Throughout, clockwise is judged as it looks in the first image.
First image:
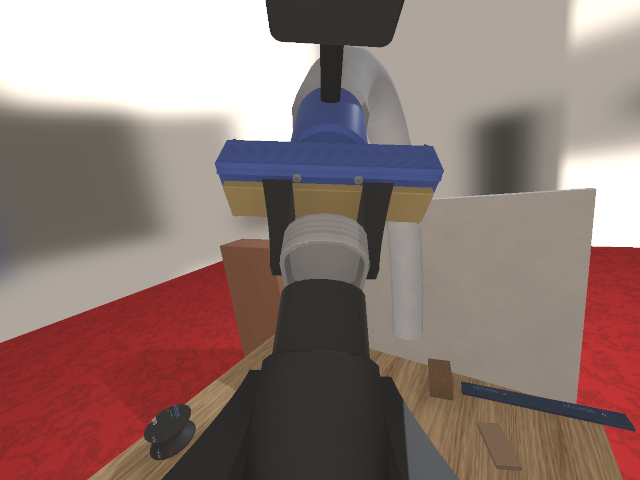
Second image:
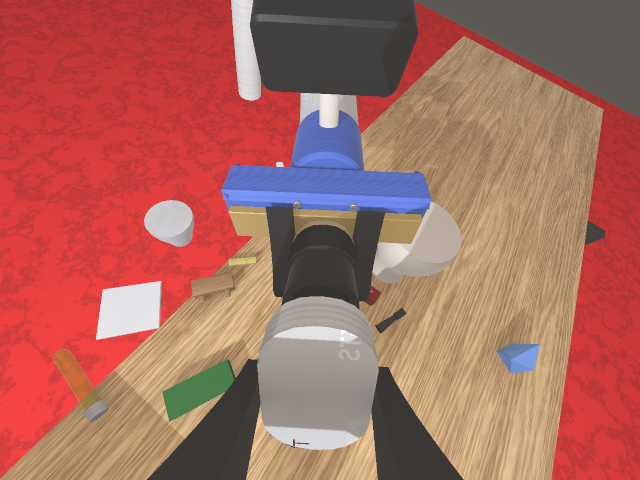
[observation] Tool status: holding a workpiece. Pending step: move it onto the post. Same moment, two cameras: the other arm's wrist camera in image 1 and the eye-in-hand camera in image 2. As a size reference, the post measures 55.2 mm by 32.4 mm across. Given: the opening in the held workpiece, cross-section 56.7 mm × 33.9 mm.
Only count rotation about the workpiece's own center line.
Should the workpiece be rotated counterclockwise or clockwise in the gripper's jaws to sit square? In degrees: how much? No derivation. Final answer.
0 deg
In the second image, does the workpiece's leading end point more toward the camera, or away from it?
away
